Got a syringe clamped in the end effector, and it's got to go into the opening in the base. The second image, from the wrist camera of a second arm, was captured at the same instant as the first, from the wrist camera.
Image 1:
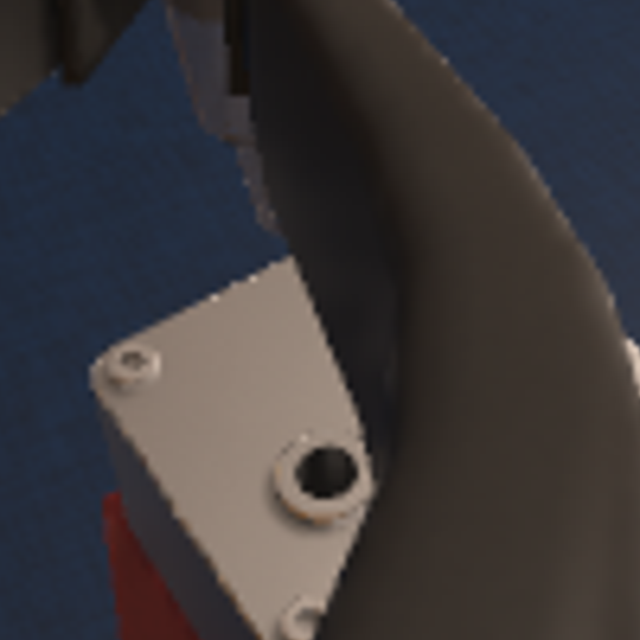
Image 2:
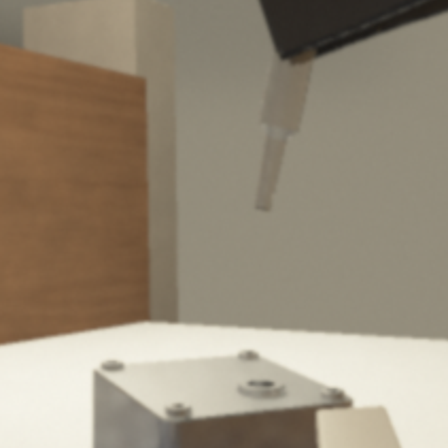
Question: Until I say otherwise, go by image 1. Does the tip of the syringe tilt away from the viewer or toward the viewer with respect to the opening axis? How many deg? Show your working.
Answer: Tip at (279, 215)
10 mm back along its center line: (266, 162)
If it were straight, that would be at (272, 148)
The difference has a component of 12.2 px toward the viewer
At about 7.38 px/mm, that's 12.2 / 7.38 = 1.7 mm
Its back end leans asin(1.7 / 10) = 10° that way, so its tip points away from the viewer
Final answer: 10 degrees away

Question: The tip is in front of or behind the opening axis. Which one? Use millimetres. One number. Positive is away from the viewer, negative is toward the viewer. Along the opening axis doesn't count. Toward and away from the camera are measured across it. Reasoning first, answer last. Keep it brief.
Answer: Image 1: tip at (279, 215), opening at (326, 472)
Image 2: tip at (262, 208), opening at (261, 383)
Let g be the gap along the axis, d the offset away from image 1's camera, and s the offset to the right in image 1
s ≈ -2.3 mm
In image 1 it looks 26.2 mm out along the axis: 0.54 g + 0.84 d + 0.01 s = 26.2
In image 2 it looks 44.6 mm out along the axis: 0.97 g - 0.01 d + 0.24 s = 44.6
Solving: g = 46.6 mm, d = 1.3 mm
Final answer: 1.3

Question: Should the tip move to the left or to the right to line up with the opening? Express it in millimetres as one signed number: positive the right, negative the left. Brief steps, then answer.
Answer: Tip at (279, 215), opening at (326, 472)
Gap along the axis ≈ 46.5 mm
Pushed straight in, it lands at (306, 466)
Its miss has a component of 19.1 px to the left
Scale that way ≈ 8.27 px/mm
Offset = 19.1 / 8.27 = 2.3 mm
Final answer: 2.3

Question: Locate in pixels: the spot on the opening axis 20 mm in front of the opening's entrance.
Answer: (317, 375)

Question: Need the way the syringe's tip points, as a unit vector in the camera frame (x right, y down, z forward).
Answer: [0.00, 0.58, 0.82]

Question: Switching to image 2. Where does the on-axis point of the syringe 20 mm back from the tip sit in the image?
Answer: (277, 130)

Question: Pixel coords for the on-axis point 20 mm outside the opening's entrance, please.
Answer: (263, 309)

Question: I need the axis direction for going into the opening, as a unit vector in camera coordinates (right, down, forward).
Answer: [-0.04, 0.98, 0.17]

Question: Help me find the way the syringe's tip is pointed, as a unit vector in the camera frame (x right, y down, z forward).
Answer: [-0.20, 0.95, 0.23]

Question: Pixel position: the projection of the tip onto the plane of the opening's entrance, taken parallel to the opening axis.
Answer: (256, 385)

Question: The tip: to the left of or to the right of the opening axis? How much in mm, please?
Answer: 1.2 mm left

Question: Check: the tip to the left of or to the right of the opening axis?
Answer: Left
